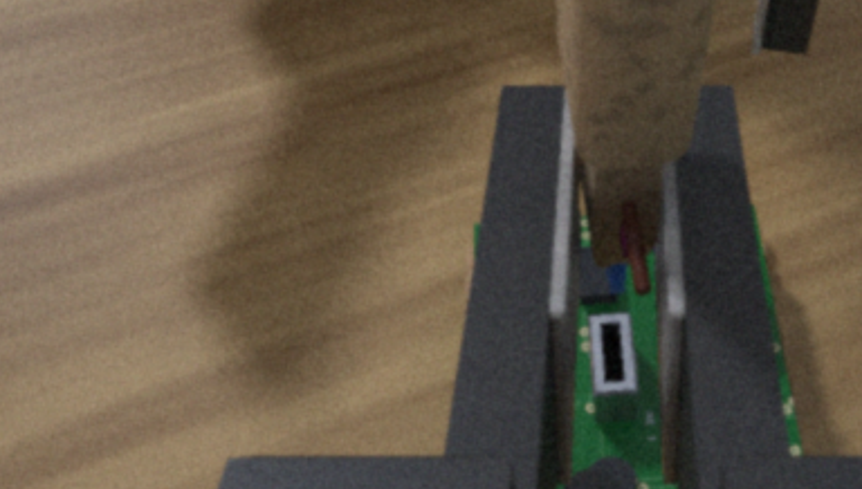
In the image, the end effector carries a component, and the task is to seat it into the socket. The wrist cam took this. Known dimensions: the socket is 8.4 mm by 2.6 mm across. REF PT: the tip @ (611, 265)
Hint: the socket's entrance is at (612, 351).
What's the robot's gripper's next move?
Swing the component's tail end 2.0 degrees to the left and 9.5 degrees further from the camera, pivoting on its tip. Turn it 4.4 degrees clockwise, as seen from its tail end. Move the component 2 mm further from the camera. Then push it straight in.

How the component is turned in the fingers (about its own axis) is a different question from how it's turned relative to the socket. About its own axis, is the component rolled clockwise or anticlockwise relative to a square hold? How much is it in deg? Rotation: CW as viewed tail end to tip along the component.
anticlockwise, 8.8 degrees

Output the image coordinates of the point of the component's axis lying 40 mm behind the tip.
(625, 41)

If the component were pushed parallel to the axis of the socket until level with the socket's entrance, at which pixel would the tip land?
(613, 362)

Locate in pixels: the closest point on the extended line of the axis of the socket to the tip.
(610, 253)
